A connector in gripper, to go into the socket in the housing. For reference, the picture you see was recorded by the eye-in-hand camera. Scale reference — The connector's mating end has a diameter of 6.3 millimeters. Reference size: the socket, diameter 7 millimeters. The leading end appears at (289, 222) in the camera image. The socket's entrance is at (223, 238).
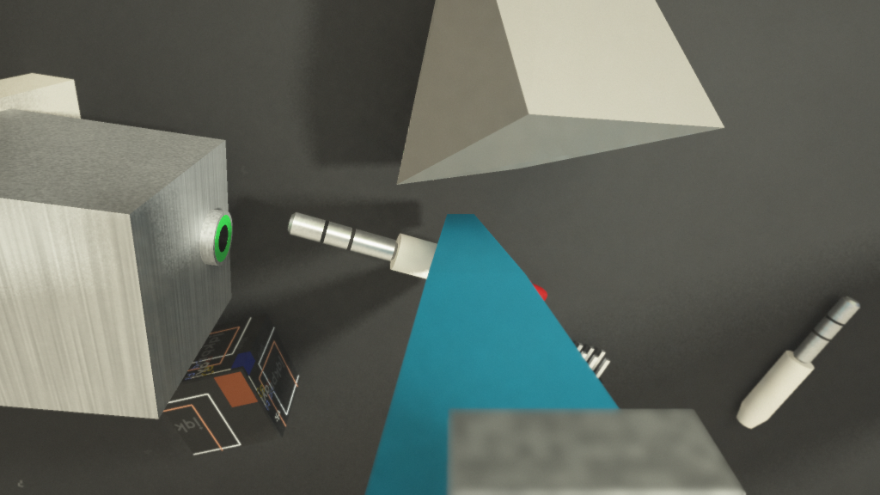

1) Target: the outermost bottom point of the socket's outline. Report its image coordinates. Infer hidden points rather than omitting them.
(221, 252)
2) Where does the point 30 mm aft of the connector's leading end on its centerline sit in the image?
(395, 251)
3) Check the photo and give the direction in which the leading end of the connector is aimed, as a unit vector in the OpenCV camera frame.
[-0.94, -0.26, -0.23]
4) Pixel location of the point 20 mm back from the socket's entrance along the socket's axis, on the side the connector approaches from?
(303, 248)
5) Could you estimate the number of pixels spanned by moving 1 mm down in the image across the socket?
4.0
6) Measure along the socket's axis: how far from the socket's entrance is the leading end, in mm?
14 mm
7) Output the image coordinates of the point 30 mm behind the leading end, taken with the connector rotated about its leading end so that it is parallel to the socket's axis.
(399, 236)
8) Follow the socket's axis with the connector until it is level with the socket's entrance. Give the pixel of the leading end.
(235, 215)
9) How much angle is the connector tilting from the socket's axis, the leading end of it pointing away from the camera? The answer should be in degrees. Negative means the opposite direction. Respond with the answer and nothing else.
-7
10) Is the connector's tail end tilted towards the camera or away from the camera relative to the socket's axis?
Away
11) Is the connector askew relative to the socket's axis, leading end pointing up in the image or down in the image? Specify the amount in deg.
Up, 8°
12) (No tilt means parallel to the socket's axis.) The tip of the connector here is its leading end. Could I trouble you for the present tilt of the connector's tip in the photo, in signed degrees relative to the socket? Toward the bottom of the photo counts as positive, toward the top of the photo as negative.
-8°
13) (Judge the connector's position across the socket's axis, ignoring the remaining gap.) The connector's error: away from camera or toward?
Away from the camera.
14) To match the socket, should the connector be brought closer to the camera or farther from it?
Closer
